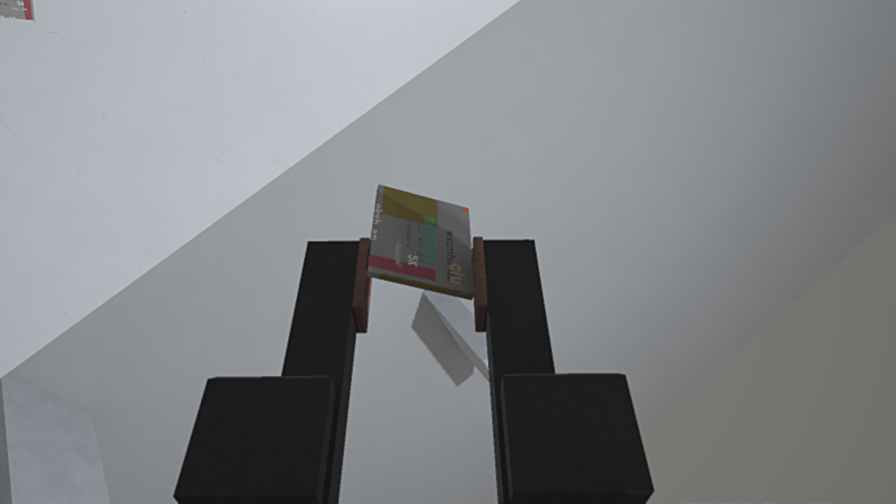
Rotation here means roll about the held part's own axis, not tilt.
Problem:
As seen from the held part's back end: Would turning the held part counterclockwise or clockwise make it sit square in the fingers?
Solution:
counterclockwise
